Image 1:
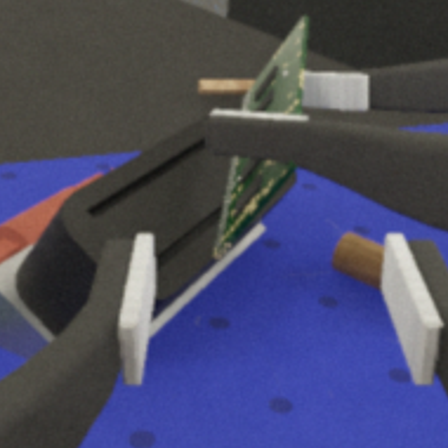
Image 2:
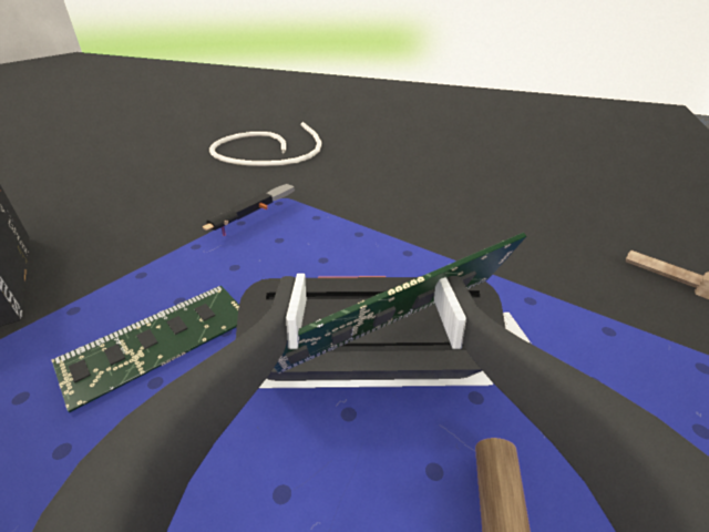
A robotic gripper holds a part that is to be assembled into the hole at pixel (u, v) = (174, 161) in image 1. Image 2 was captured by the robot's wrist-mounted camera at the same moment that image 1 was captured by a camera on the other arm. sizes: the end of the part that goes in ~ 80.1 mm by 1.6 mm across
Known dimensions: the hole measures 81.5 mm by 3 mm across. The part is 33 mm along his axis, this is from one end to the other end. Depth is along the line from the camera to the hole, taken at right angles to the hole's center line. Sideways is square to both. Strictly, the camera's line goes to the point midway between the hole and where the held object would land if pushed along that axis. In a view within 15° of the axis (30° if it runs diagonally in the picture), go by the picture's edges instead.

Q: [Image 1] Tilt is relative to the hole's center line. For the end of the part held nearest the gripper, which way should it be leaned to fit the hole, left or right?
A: right
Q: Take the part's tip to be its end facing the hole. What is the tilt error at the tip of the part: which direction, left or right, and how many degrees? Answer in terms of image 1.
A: Right, 2°
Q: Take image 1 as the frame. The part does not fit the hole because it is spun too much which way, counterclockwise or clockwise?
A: counterclockwise
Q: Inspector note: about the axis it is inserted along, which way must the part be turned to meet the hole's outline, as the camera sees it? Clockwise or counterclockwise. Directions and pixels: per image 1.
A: clockwise
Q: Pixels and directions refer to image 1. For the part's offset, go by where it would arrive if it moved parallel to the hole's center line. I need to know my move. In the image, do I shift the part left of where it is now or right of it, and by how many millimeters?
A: Left of it, 13.8 mm
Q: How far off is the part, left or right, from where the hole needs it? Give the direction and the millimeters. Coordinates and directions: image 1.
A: 13.8 mm right
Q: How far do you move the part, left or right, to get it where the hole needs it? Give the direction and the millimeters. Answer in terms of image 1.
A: 13.8 mm left
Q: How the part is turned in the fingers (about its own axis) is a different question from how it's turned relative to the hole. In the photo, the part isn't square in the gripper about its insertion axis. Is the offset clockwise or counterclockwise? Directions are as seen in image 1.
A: Counterclockwise
